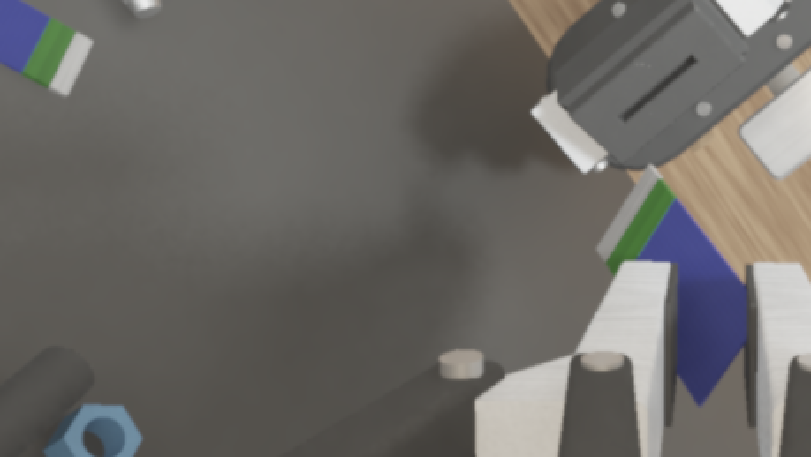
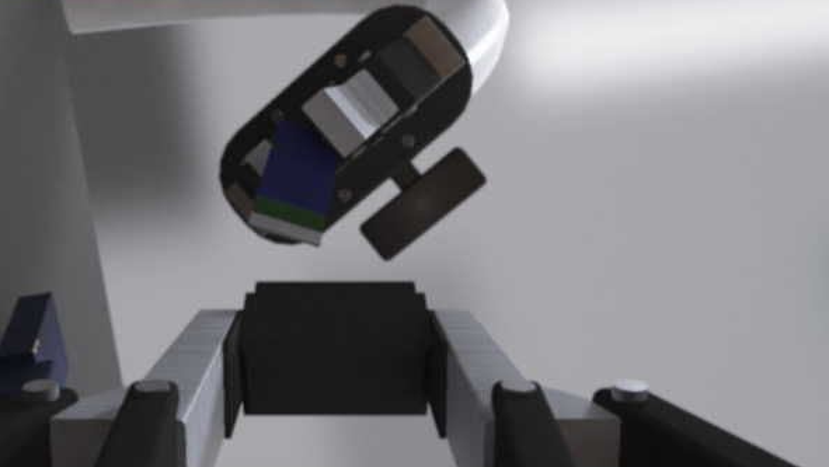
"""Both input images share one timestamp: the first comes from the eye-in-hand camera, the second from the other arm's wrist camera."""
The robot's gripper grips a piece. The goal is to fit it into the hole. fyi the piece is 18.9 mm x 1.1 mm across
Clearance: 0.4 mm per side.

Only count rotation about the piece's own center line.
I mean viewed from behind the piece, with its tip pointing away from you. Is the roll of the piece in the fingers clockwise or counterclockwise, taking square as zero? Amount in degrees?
36° clockwise

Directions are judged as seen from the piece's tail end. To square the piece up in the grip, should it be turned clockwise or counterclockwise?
Counterclockwise
